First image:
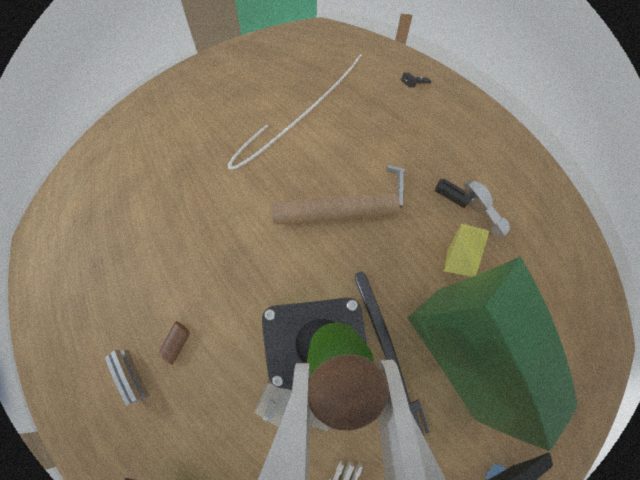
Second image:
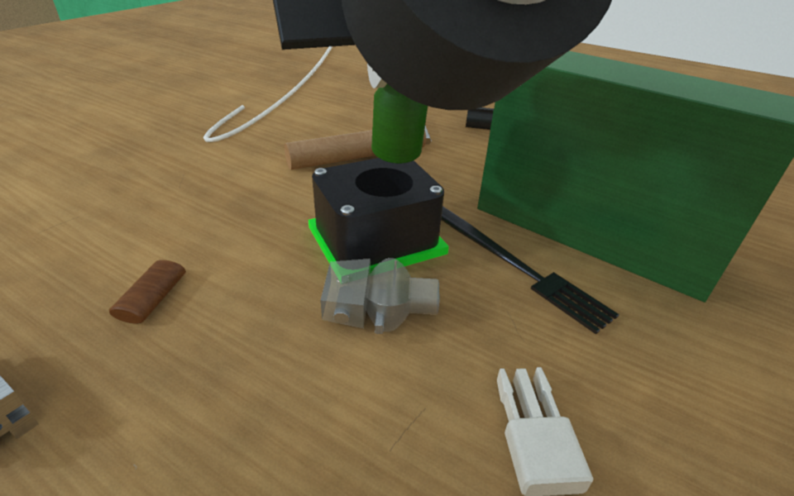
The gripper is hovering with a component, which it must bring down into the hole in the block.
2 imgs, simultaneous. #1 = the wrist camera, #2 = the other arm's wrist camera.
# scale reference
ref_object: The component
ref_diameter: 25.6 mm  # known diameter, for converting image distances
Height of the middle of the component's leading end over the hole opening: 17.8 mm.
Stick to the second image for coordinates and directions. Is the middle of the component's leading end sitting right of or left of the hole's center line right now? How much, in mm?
right, 5.9 mm

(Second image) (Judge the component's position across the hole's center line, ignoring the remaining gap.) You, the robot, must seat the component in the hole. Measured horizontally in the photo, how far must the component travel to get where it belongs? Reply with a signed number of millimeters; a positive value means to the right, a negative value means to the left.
-5.9 mm

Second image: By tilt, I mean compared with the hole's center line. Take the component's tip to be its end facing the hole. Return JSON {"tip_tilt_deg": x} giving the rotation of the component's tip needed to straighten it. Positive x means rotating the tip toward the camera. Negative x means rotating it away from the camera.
{"tip_tilt_deg": 9}

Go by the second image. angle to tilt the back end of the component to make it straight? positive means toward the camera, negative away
-9°

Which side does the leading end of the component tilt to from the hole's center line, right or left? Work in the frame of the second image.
left

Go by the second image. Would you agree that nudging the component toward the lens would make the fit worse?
No
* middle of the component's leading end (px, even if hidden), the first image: (335, 347)
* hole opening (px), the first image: (322, 344)
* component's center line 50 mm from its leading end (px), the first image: (347, 391)
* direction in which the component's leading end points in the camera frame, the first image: [0.00, 0.20, 0.98]
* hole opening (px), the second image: (384, 181)
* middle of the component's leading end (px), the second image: (396, 148)
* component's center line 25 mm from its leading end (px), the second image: (400, 104)
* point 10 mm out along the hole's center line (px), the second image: (384, 164)
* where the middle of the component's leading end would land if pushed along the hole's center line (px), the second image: (395, 179)
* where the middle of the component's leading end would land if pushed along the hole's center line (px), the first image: (333, 343)
